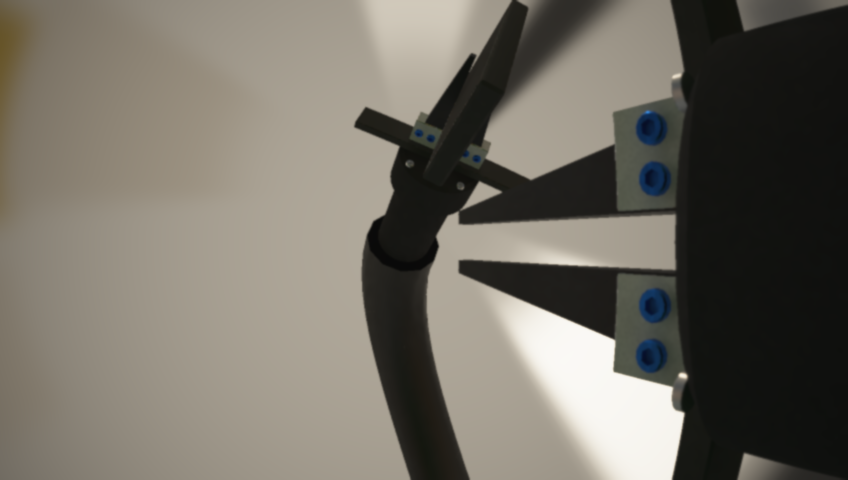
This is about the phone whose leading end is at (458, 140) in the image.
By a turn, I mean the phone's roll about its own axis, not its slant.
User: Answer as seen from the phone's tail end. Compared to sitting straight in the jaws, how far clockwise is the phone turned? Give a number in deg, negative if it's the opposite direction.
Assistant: -5.1
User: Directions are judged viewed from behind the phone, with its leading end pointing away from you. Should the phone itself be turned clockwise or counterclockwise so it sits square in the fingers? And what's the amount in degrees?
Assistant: 5.1° clockwise
